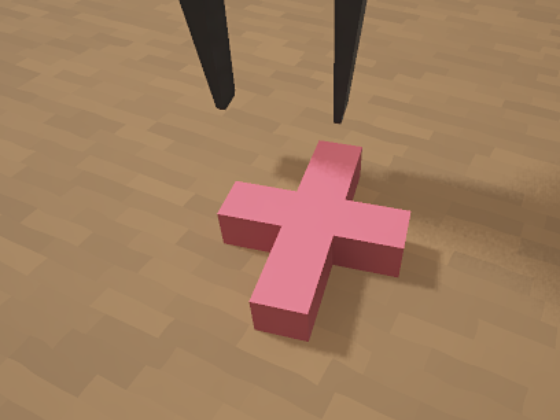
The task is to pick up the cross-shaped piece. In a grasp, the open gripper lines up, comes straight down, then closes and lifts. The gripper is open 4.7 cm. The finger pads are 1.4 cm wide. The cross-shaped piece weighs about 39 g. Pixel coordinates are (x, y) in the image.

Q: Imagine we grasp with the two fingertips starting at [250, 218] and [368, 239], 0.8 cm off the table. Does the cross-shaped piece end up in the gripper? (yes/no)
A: no
